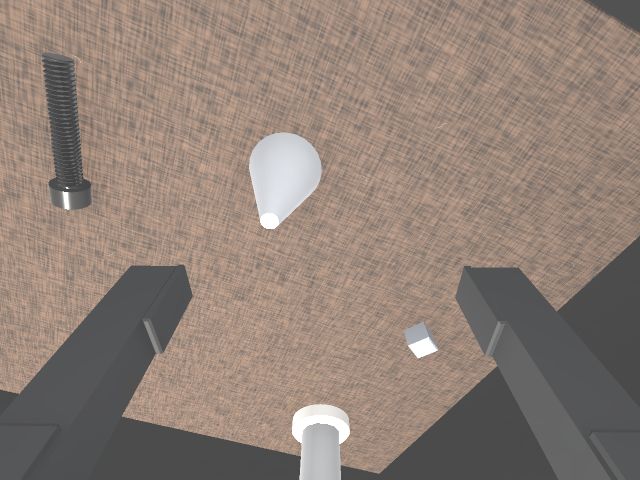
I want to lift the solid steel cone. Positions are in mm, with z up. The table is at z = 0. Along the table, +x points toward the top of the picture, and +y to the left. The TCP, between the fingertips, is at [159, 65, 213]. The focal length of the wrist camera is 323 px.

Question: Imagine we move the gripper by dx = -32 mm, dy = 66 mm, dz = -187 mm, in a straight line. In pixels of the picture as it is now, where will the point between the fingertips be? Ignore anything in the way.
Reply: [246, 171]

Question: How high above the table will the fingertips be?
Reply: 25 mm

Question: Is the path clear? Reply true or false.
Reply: false

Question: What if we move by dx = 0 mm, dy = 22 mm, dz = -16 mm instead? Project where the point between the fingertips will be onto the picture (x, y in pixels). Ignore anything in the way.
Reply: [259, 251]

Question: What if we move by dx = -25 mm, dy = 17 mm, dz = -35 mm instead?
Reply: [284, 274]

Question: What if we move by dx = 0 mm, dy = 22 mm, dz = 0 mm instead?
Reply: [251, 280]

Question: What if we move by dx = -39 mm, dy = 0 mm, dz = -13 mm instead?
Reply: [322, 338]

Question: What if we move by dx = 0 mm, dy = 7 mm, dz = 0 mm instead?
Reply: [301, 280]

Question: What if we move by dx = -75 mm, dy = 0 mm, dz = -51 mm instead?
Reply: [322, 329]

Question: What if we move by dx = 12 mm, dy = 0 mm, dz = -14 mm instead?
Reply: [323, 223]

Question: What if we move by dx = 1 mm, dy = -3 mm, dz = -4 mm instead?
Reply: [333, 271]
